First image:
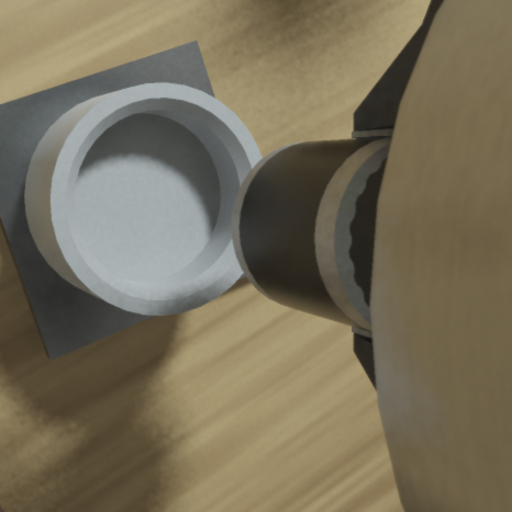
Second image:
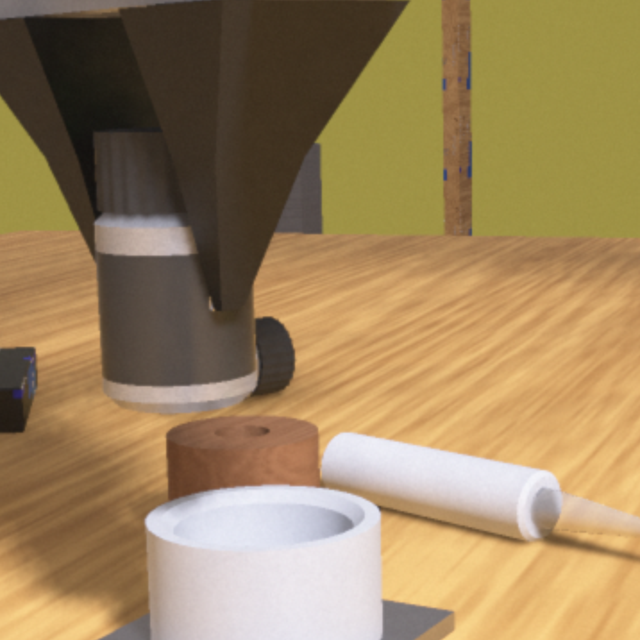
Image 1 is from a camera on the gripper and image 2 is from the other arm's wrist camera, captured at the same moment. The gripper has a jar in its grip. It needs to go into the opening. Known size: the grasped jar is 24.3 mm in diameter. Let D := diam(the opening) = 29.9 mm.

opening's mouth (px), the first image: (164, 199)

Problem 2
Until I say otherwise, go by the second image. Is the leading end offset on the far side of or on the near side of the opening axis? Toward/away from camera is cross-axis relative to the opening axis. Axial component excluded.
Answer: near side

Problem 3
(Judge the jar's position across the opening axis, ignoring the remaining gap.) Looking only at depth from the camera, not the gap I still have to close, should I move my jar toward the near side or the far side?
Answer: Toward the far side.
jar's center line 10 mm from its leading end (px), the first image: (337, 228)
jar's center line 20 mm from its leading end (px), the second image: (175, 274)
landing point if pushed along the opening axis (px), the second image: (186, 528)
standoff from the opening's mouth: 21.3 mm

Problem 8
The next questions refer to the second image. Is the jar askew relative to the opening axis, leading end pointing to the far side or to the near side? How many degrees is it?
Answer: 0°
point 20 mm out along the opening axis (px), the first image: (214, 203)
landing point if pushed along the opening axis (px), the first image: (237, 217)
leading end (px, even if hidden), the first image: (300, 224)
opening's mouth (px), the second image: (262, 516)
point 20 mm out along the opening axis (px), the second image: (259, 397)
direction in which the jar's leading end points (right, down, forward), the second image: [0.03, 0.98, 0.18]
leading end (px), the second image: (180, 399)
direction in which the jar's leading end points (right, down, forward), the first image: [-0.33, 0.00, 0.94]

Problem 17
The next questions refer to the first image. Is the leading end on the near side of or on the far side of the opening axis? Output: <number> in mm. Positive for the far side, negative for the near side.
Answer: +13.6

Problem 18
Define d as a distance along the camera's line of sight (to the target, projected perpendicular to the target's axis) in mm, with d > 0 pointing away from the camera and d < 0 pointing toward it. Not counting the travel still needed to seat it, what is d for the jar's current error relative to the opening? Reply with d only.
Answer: 13.6
